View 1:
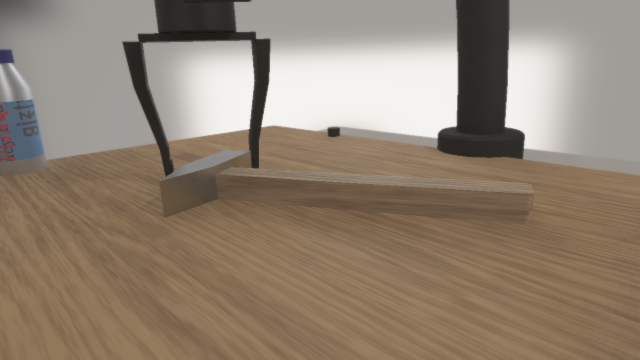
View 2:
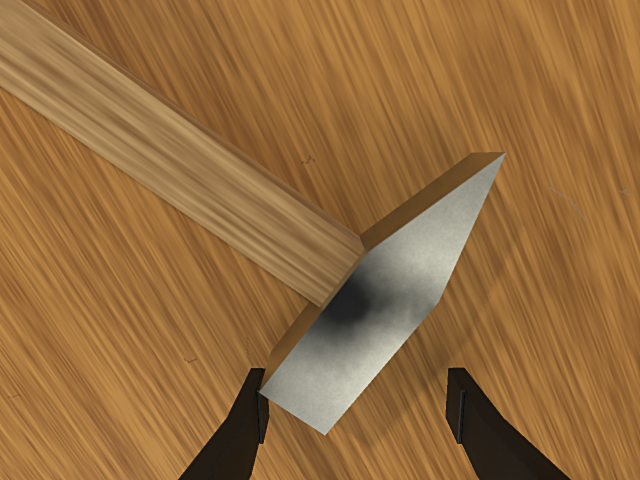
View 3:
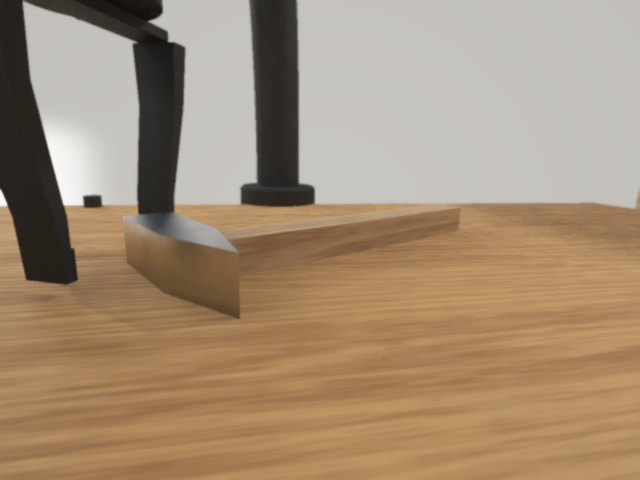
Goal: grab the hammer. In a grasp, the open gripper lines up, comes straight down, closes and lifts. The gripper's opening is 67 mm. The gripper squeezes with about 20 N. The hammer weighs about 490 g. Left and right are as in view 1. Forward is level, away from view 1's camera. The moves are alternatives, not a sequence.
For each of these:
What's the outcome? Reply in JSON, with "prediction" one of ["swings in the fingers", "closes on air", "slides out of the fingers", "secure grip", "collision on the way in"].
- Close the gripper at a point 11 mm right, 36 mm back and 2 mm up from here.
{"prediction": "secure grip"}
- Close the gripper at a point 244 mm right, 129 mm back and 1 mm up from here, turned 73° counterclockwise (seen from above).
{"prediction": "closes on air"}
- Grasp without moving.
{"prediction": "slides out of the fingers"}
